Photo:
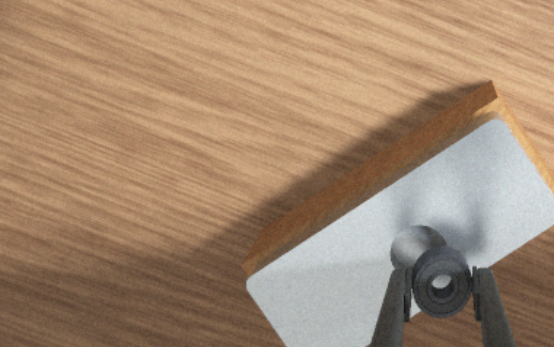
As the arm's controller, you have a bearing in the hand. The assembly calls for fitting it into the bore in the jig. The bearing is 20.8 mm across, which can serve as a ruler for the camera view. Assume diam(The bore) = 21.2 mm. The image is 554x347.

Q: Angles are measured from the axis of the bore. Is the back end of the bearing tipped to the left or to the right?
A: right

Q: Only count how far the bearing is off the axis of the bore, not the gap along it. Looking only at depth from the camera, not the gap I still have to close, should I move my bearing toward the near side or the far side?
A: Toward the near side.

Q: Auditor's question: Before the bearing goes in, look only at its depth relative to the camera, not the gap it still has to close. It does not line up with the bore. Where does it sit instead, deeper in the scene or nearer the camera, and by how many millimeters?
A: Deeper in the scene, 4 mm

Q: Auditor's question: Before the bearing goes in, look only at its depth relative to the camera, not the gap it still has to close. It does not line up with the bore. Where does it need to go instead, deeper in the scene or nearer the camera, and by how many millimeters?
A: Nearer the camera, 4 mm

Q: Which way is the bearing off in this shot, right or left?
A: It's off to the right.

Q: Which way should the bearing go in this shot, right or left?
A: It should go left.

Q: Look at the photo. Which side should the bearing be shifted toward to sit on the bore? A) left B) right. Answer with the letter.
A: A

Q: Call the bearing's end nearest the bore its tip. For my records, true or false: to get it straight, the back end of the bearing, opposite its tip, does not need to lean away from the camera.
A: False

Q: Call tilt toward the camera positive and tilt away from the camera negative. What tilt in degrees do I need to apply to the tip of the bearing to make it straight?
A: +7°
